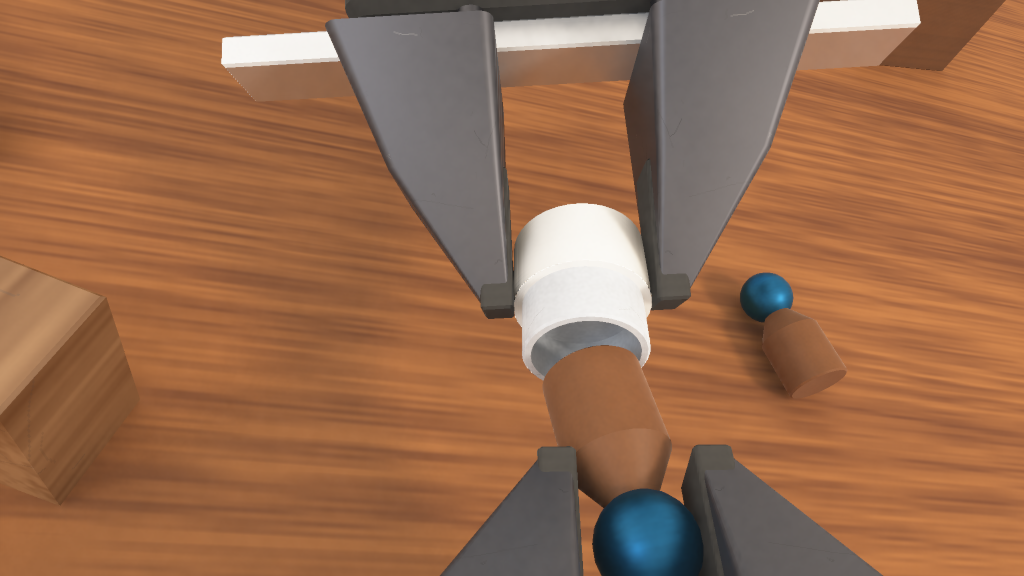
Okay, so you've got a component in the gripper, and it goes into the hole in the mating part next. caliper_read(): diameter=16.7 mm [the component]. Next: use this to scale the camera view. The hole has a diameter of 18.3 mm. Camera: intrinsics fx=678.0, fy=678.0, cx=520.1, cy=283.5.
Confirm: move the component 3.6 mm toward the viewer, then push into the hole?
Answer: Not yet. Tilt the component's tail end 11° to the left and 2° away from the viewer, pivoting on its leading end. Then make that move, and guide it straight in.

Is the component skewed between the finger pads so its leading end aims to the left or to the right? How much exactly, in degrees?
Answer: 11° left
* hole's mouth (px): (586, 355)
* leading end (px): (590, 376)
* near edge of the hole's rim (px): (583, 321)
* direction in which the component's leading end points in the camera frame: [-0.19, -0.69, 0.69]
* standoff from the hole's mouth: 1.7 mm
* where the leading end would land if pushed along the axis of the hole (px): (589, 367)
